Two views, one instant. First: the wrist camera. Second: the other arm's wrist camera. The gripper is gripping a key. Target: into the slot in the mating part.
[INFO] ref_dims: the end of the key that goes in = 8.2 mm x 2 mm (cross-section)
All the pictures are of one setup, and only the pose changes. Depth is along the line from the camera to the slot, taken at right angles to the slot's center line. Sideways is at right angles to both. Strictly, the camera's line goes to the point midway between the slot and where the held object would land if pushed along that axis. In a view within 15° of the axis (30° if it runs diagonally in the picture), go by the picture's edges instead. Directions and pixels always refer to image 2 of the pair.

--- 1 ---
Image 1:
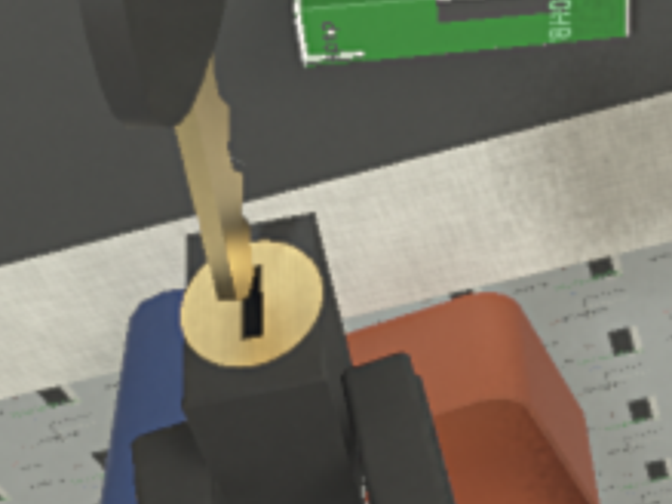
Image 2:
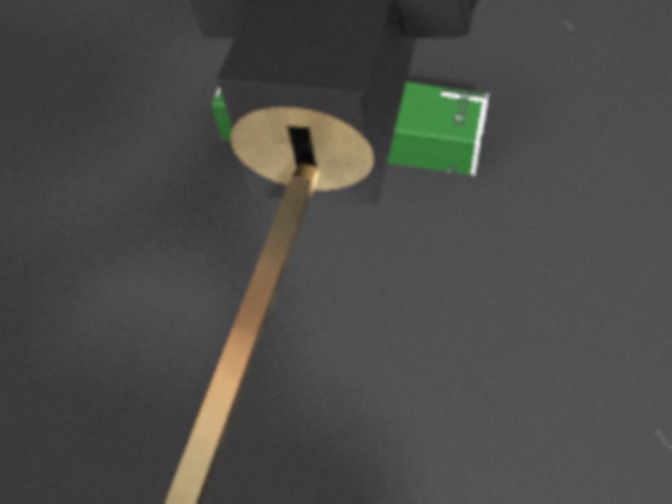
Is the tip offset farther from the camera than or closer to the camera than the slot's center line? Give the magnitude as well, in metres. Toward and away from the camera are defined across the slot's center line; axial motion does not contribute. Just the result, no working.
0.0009 m farther
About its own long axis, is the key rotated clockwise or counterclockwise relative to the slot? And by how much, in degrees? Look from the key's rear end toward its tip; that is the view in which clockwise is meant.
12.2 degrees clockwise
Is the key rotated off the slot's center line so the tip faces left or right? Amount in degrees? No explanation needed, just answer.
2.5 degrees right
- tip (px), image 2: x=308, y=171
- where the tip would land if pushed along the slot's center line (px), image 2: x=312, y=157

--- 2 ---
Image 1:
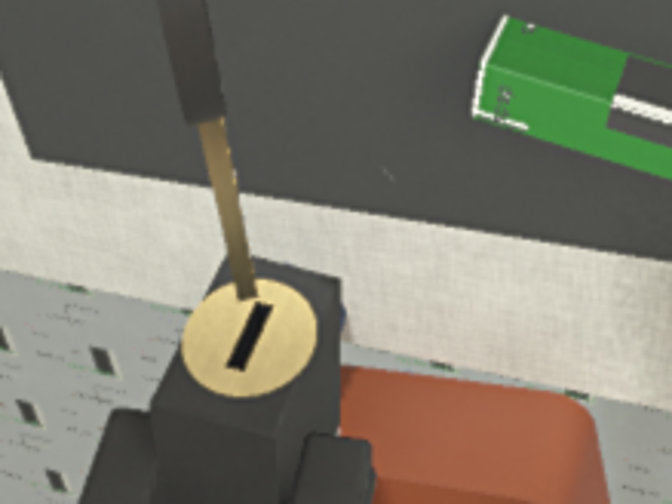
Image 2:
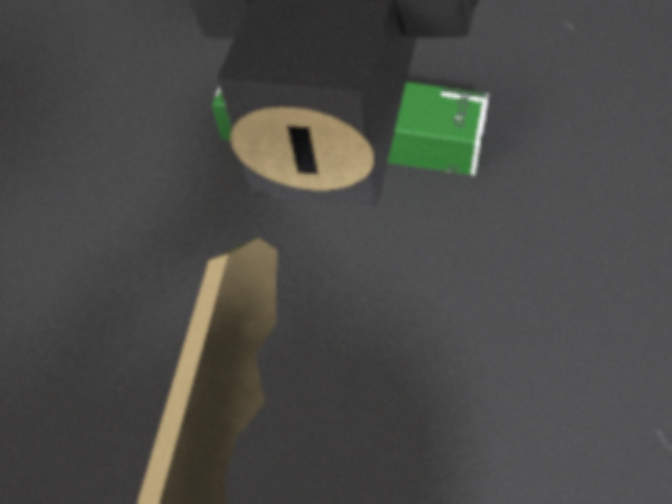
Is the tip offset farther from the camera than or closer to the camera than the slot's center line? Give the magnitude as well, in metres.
0.0012 m closer
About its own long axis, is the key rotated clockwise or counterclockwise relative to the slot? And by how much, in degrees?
31.1 degrees counterclockwise
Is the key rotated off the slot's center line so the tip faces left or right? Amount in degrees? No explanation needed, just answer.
4.2 degrees left
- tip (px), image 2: x=259, y=247
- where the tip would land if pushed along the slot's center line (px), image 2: x=294, y=141

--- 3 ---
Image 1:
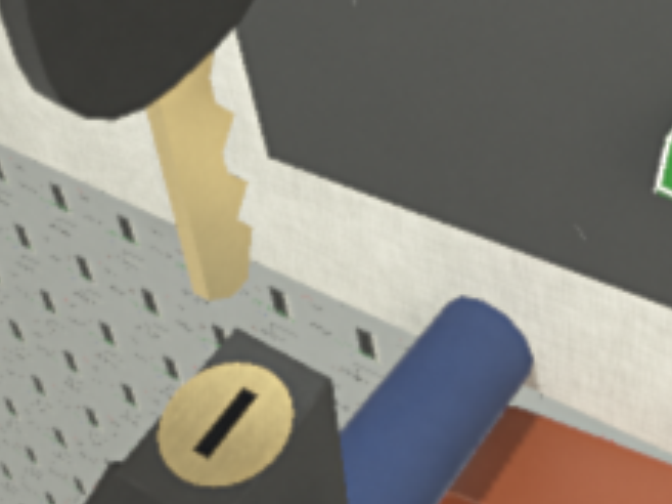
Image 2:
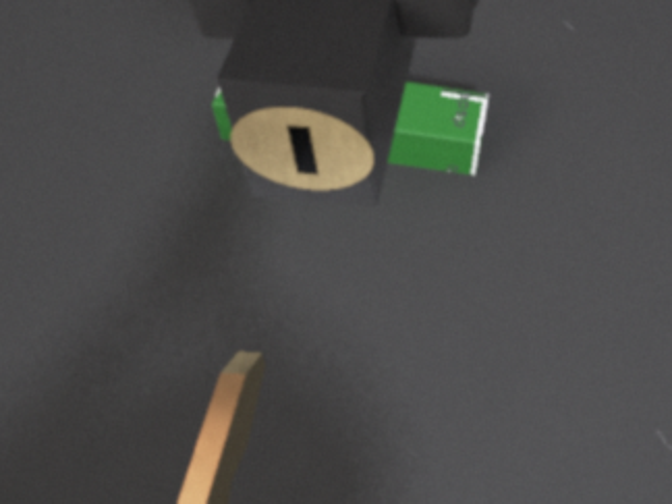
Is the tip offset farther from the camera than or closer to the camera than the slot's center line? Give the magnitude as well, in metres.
0.0045 m farther
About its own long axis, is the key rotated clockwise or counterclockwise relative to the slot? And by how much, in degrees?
0.2 degrees clockwise
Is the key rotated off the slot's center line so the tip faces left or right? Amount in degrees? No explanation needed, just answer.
0.1 degrees left
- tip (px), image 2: x=252, y=358
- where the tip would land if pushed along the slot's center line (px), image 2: x=308, y=176

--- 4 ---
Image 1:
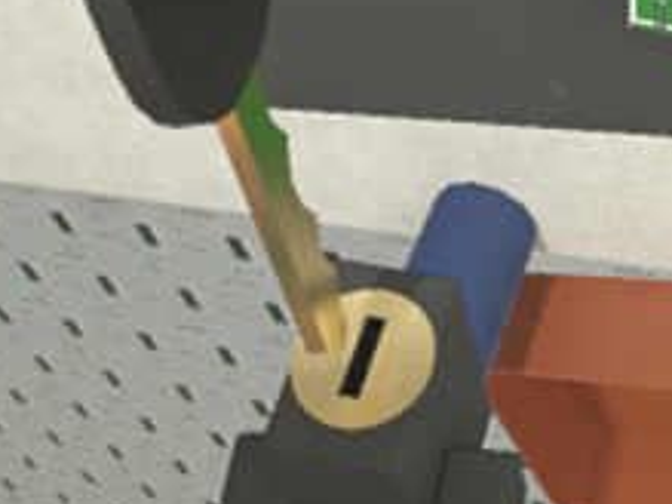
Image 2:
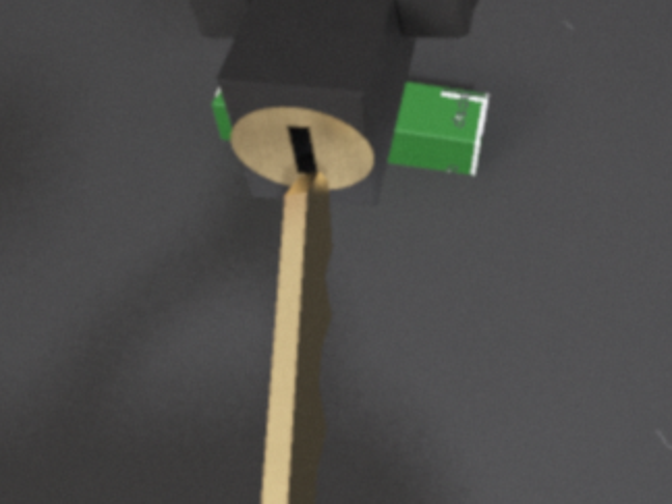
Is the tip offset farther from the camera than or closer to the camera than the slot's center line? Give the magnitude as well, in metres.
0.0009 m closer
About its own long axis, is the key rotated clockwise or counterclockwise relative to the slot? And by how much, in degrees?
12.8 degrees counterclockwise
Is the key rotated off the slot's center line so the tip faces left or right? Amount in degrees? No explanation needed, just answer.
12.7 degrees left
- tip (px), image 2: x=314, y=178
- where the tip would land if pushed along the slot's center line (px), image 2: x=323, y=150
